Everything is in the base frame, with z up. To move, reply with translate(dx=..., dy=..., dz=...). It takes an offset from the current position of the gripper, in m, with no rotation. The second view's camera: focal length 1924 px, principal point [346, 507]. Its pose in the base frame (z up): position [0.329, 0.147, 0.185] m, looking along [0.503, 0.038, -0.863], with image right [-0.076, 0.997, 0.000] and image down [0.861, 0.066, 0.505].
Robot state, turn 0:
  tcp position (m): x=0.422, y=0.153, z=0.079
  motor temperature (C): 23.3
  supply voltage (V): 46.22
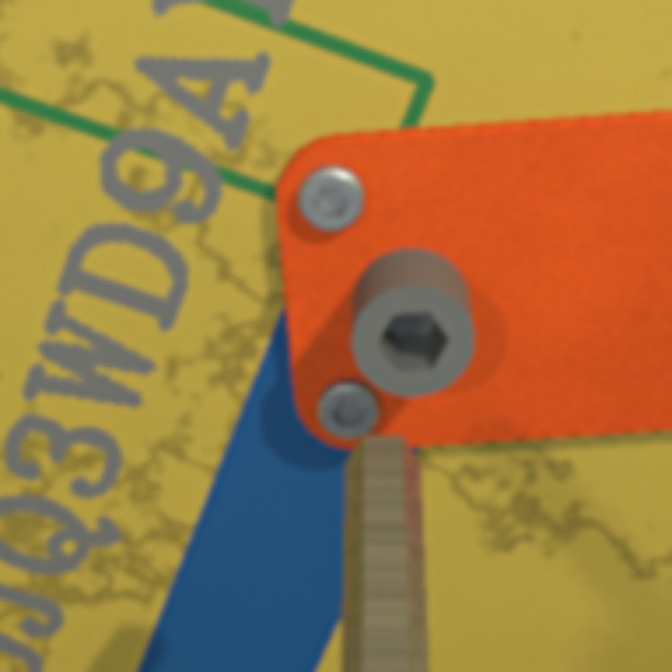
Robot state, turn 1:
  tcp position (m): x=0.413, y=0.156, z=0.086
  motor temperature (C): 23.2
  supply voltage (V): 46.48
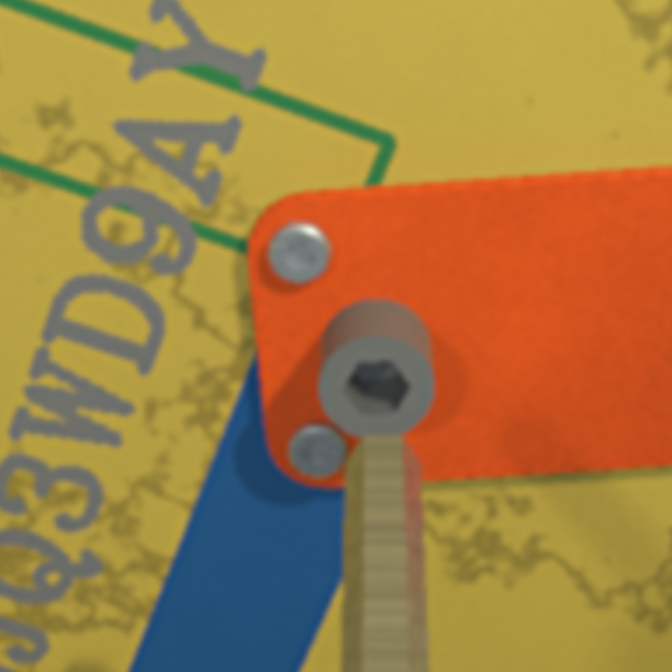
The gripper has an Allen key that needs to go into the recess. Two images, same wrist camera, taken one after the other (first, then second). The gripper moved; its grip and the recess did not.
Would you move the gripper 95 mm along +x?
translate(dx=0.095, dy=0.000, dz=0.000)
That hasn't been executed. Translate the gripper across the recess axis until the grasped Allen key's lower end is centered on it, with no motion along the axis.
translate(dx=0.006, dy=0.000, dz=0.000)
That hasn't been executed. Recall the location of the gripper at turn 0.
x=0.422, y=0.153, z=0.079
